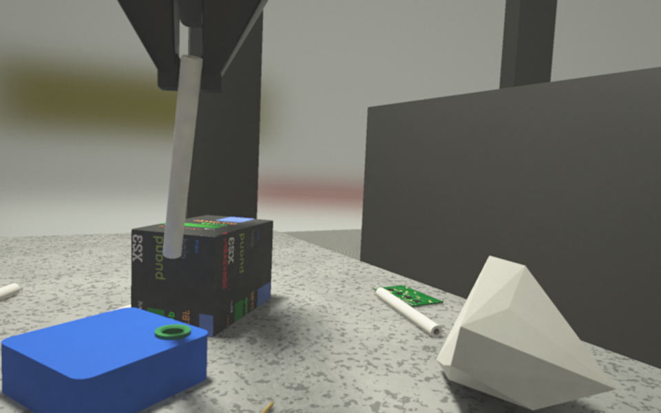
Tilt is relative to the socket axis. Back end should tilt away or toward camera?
away
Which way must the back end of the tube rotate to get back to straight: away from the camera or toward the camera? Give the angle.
Away from the camera, 19.9°
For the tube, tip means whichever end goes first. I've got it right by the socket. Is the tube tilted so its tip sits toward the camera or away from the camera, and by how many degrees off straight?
Tip away from the camera, 19.9°
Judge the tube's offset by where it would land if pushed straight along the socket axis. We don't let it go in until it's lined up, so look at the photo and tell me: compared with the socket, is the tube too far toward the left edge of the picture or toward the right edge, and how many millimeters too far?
Toward the left edge, 1.2 mm
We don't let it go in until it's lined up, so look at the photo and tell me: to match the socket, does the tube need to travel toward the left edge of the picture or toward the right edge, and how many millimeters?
Toward the right edge, 1.2 mm
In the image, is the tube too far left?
Yes
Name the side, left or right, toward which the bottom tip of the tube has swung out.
left
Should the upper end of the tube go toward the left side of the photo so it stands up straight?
Yes
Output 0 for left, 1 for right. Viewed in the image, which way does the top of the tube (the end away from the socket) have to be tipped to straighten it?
0
